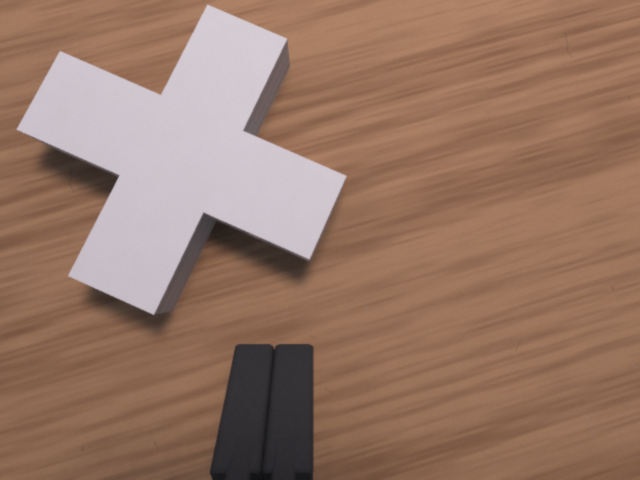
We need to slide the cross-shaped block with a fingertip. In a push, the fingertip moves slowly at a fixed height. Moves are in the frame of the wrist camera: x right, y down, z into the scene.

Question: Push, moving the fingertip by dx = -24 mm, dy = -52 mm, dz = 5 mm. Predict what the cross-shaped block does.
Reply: It slides along with almost no turn.

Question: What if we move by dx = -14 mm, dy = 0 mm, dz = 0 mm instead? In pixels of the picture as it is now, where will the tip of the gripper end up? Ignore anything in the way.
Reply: [225, 360]

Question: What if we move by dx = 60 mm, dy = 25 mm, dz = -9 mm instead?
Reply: [508, 471]
